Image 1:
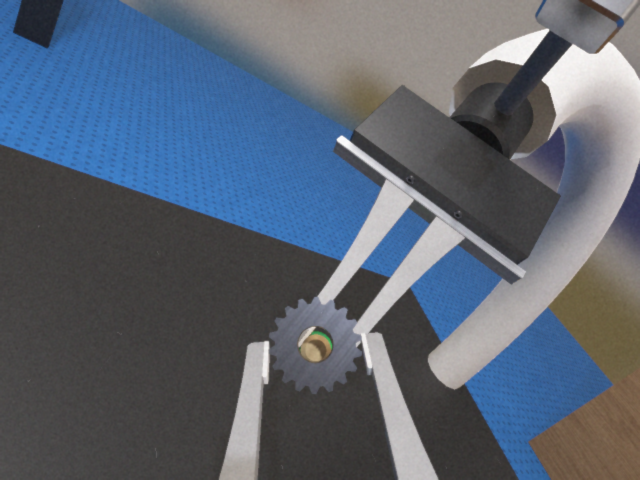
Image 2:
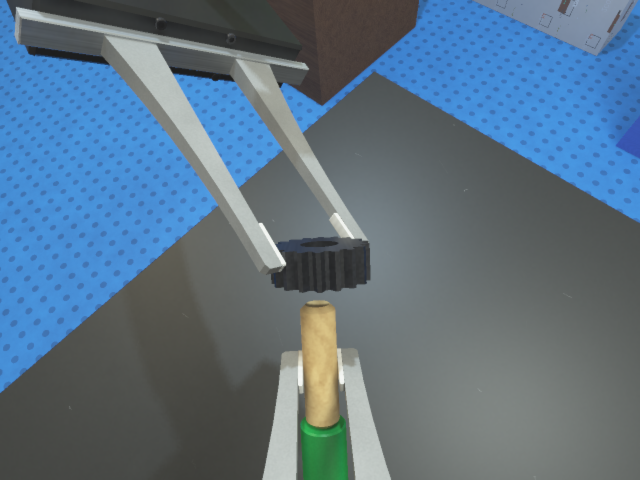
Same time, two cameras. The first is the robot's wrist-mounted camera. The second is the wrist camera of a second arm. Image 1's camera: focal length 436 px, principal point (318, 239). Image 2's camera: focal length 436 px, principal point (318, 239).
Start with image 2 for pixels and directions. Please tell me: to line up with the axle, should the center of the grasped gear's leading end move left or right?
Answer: left

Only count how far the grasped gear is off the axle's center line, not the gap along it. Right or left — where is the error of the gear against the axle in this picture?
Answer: Right

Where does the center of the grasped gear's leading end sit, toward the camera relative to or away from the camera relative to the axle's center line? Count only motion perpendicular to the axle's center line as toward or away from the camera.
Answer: toward

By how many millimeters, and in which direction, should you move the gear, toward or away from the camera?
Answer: 1.8 mm away from the camera
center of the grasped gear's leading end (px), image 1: (315, 344)
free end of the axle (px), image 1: (315, 350)
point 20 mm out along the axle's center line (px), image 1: (315, 351)
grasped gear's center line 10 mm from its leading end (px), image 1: (315, 344)
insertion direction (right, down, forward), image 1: [-0.01, 0.23, 0.97]
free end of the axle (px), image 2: (317, 303)
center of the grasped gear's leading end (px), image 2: (321, 279)
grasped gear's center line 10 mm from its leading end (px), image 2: (319, 252)
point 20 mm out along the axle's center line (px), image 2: (314, 249)
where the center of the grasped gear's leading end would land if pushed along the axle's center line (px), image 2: (322, 304)
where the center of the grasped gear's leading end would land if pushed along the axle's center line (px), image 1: (315, 343)

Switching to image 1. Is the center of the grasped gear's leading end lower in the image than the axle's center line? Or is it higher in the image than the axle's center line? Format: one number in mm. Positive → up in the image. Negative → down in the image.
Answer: +2.5
